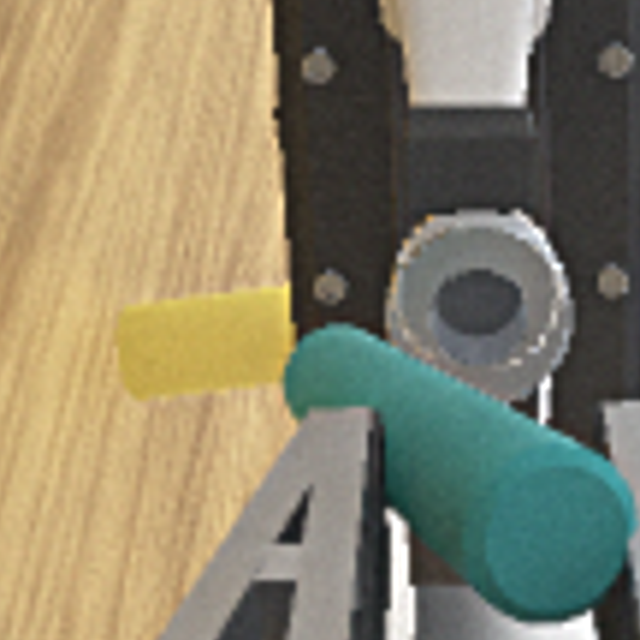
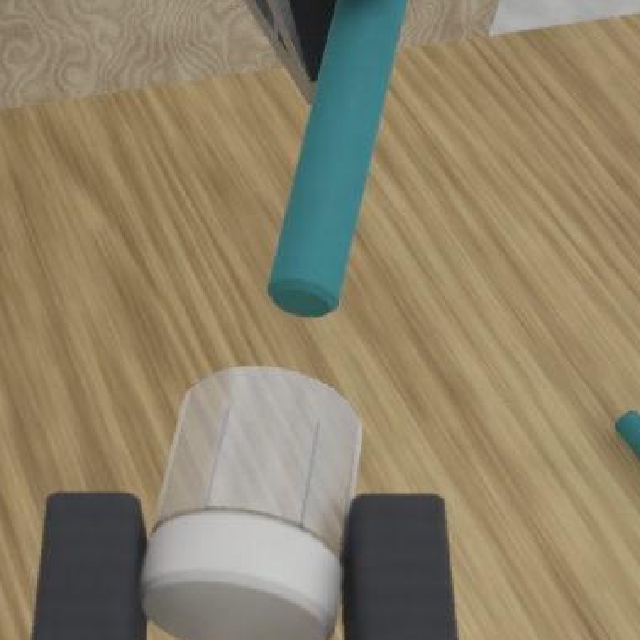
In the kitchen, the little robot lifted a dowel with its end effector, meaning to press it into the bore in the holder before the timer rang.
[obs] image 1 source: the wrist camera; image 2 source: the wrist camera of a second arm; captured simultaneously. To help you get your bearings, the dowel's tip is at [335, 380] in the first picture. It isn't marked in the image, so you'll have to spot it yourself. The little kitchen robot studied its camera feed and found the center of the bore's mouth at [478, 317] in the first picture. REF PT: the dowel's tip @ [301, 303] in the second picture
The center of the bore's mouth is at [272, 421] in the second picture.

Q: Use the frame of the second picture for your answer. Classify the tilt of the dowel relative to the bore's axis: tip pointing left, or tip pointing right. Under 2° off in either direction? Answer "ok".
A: Left
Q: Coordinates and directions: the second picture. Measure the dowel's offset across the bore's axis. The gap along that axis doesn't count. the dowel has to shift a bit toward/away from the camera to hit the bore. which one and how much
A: toward, 12.9 mm
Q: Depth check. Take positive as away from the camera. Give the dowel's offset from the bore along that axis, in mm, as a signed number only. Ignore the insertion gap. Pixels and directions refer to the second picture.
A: +12.9
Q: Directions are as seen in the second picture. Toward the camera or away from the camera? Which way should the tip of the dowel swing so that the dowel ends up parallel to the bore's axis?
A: Toward
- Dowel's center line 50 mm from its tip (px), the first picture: [504, 501]
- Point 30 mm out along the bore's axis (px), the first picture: [481, 379]
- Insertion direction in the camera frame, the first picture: [0.01, -0.36, 0.93]
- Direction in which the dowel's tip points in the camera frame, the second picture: [-0.23, 0.96, -0.17]
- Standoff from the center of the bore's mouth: 28.1 mm
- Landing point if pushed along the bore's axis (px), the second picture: [267, 482]
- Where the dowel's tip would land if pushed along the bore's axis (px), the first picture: [356, 322]
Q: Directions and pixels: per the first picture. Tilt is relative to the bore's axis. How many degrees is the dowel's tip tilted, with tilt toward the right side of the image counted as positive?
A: -16°
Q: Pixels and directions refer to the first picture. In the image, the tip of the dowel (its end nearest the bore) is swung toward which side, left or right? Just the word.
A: left
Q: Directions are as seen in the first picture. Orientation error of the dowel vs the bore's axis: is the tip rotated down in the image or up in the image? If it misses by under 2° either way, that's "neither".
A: Down
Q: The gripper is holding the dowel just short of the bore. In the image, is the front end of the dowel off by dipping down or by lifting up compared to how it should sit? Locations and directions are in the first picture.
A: down
